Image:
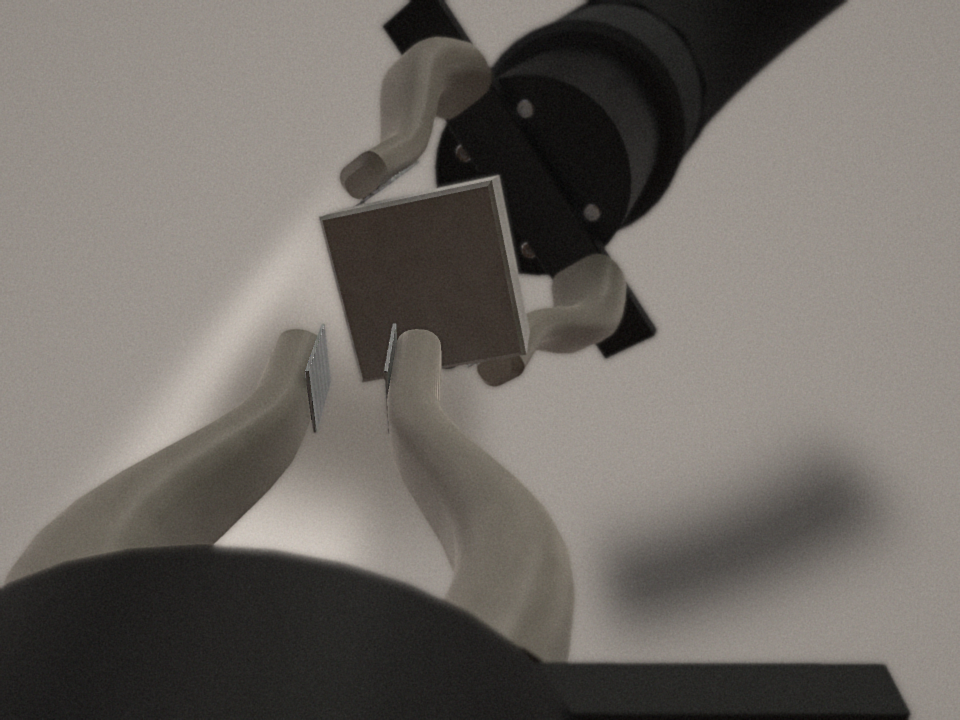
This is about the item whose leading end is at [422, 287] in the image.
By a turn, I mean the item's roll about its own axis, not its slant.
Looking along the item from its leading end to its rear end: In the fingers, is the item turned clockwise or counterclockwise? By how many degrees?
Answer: clockwise, 23°
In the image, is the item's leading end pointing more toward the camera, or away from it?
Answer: toward
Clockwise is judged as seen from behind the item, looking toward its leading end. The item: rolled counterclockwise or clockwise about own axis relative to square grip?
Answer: counterclockwise
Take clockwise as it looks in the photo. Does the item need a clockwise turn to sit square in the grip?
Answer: no
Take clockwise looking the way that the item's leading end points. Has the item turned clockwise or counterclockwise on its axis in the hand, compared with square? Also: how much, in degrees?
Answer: counterclockwise, 23°
